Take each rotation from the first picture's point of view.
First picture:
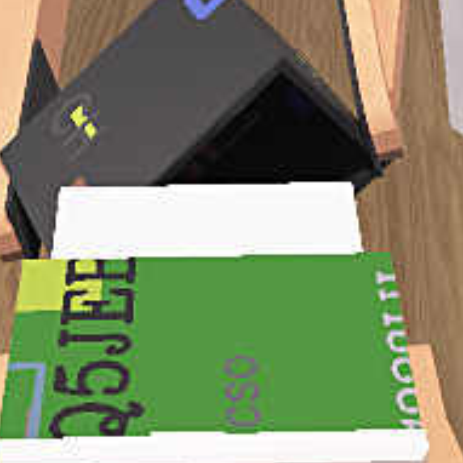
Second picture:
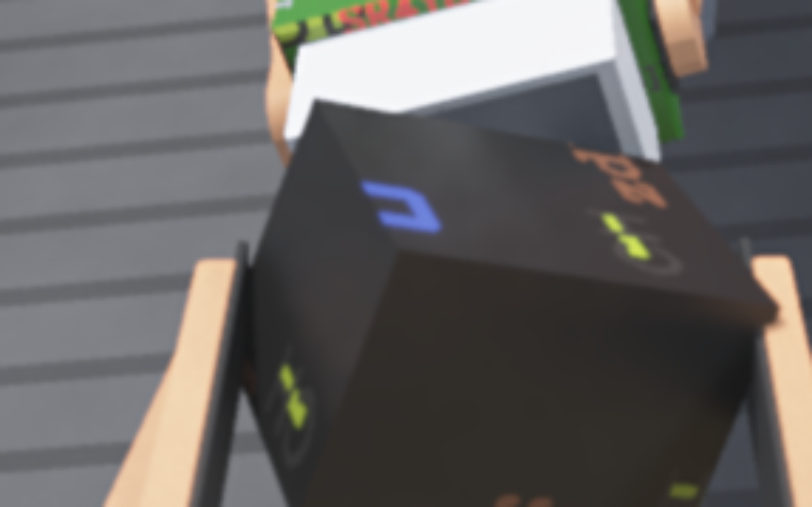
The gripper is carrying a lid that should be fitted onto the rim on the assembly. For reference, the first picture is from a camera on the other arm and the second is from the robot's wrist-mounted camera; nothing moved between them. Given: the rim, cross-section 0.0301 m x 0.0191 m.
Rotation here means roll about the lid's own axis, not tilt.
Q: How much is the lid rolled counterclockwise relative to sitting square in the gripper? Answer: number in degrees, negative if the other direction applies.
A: 21.1

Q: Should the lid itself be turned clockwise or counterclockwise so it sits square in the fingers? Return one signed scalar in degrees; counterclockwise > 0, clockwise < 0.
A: -21.1
